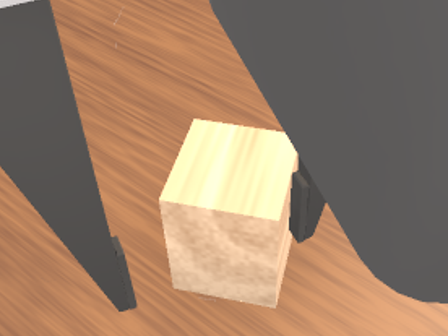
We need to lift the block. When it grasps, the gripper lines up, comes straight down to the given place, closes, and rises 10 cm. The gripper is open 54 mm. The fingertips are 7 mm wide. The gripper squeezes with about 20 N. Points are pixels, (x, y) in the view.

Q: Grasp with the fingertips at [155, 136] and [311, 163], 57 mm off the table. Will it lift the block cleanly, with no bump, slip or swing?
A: No
